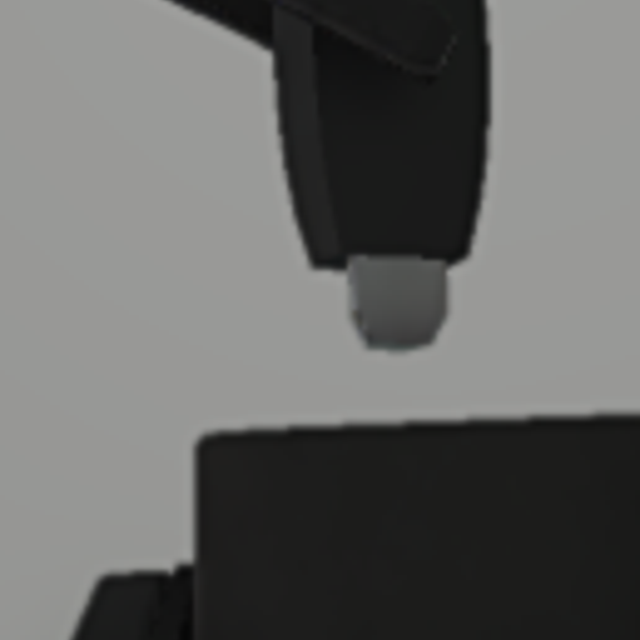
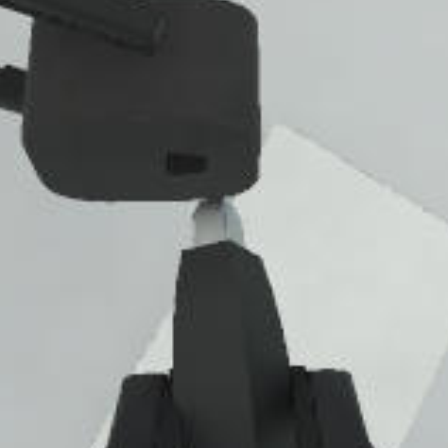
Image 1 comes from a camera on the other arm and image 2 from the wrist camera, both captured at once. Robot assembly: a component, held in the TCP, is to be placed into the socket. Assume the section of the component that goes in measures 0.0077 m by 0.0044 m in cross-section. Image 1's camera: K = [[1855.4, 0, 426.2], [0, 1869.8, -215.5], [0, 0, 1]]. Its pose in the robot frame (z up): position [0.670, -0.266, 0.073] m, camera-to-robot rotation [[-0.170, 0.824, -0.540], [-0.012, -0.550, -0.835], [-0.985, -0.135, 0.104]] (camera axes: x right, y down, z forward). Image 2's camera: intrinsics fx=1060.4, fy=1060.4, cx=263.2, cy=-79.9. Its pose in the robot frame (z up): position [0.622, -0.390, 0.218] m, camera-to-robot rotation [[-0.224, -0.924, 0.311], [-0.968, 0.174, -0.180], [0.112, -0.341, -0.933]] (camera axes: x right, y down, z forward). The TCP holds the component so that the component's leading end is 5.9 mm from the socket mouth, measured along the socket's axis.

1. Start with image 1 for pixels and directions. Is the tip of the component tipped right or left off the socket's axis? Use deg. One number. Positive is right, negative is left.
1
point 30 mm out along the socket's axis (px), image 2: (183, 423)
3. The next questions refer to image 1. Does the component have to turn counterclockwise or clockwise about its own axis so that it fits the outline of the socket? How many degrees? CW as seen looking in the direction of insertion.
22° clockwise
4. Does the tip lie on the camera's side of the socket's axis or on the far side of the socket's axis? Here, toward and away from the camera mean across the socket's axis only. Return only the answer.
far side
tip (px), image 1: (393, 347)
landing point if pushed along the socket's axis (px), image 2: (217, 157)
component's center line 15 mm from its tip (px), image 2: (230, 332)
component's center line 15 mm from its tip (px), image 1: (385, 145)
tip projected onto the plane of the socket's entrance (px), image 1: (396, 433)
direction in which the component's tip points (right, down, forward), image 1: [0.05, 0.89, -0.44]
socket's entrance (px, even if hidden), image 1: (430, 430)
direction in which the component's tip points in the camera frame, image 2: [-0.12, -0.84, 0.53]
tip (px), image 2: (217, 204)
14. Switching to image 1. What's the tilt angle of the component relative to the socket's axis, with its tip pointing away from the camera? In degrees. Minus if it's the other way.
-6
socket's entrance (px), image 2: (186, 164)
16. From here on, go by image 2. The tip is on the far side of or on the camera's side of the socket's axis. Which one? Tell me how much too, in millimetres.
2.4 mm to the camera's side
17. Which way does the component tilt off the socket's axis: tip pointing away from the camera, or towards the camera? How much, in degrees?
1° away
